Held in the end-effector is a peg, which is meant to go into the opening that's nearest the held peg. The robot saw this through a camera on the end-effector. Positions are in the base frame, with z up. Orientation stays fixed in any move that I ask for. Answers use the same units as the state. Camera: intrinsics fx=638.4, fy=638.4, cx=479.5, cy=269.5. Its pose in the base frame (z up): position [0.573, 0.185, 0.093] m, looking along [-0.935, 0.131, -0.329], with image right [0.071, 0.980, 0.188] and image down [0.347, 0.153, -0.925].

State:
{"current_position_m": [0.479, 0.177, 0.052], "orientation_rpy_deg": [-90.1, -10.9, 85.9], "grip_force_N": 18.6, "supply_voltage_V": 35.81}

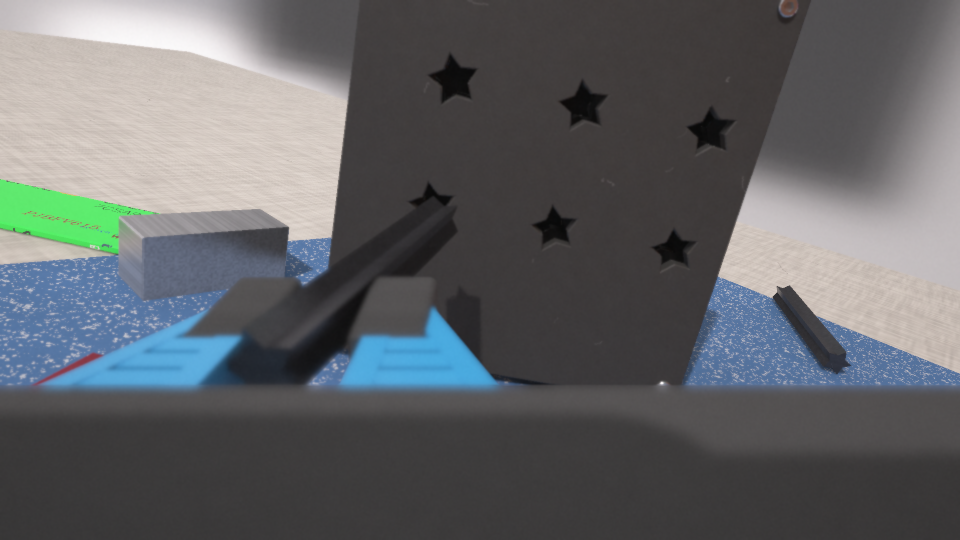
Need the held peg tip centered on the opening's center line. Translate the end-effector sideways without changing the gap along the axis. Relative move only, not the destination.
[0.000, -0.003, -0.004]
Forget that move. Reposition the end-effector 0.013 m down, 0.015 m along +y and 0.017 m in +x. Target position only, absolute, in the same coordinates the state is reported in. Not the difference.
[0.496, 0.192, 0.039]
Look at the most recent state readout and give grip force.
18.6 N
